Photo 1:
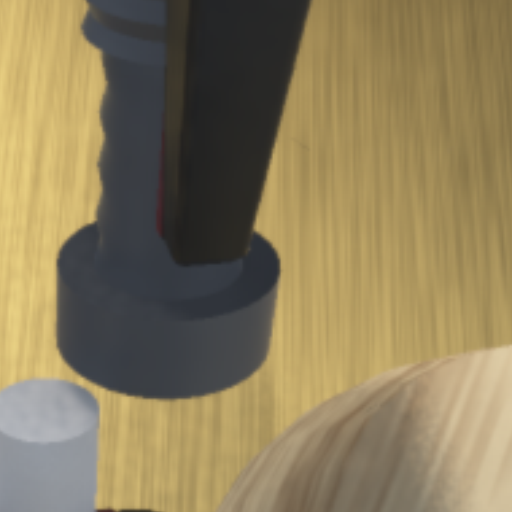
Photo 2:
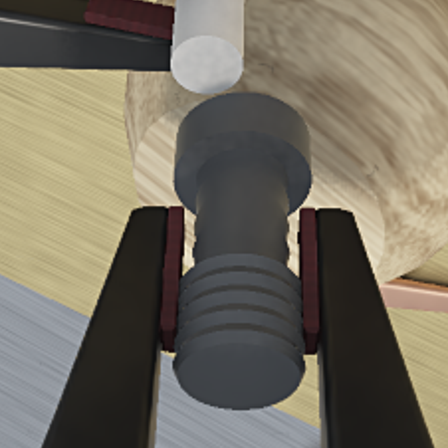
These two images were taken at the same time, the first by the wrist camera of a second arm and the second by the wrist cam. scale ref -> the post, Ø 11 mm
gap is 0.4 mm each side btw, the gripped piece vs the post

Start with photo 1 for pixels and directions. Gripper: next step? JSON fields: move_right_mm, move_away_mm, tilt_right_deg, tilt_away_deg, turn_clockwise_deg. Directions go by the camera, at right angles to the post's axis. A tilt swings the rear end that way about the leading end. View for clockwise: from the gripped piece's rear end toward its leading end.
{"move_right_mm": -11.5, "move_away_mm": -8.0, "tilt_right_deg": 0, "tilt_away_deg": 0, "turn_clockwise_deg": 0}
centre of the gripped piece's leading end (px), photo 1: (161, 340)
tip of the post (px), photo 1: (44, 409)
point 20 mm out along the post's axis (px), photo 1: (44, 221)
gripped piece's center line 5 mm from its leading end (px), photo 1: (165, 296)
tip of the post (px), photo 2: (206, 65)
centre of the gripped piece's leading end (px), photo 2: (242, 142)
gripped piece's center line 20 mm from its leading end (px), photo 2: (241, 237)
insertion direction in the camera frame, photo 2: [0.05, -0.80, 0.60]
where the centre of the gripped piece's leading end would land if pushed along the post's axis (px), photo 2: (243, 129)
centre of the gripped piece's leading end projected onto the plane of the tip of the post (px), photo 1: (159, 366)
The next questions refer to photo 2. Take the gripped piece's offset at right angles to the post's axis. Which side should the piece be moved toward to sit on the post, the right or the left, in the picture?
left
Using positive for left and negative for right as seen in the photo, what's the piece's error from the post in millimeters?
-6.0 mm
